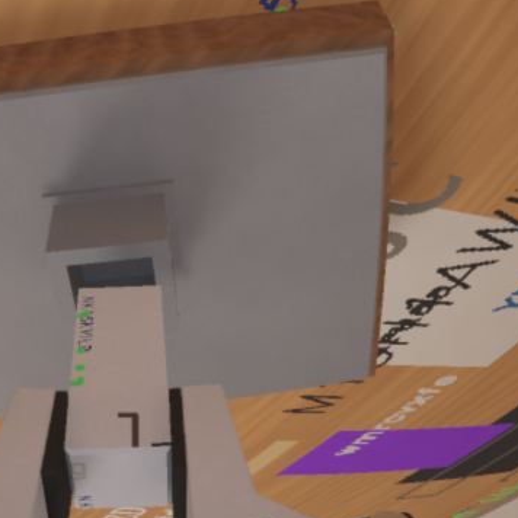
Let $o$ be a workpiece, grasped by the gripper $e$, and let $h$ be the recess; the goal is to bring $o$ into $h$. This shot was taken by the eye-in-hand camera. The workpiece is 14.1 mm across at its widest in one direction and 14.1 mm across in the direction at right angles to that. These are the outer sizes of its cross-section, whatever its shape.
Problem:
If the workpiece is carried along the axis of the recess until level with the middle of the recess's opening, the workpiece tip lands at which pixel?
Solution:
(122, 294)
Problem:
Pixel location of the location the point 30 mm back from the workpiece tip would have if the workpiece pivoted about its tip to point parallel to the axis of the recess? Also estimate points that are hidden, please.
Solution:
(120, 444)
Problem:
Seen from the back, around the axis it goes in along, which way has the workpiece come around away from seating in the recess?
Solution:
Clockwise
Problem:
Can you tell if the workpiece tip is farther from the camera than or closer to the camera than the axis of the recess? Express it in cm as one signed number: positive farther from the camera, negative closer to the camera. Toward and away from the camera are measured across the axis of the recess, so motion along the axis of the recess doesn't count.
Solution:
0.0
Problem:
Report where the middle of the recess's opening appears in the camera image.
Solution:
(114, 295)
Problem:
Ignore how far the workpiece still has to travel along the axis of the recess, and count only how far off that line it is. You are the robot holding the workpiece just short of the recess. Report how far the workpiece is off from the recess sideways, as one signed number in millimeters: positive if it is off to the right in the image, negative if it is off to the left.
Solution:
+1 mm
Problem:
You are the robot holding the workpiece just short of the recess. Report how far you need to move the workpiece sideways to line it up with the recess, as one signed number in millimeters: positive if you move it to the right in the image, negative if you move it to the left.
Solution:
-1 mm
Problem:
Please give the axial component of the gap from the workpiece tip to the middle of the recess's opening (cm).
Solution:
0.6 cm
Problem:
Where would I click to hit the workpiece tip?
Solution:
(121, 316)
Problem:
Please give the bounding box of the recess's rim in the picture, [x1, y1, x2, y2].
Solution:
[66, 256, 161, 330]
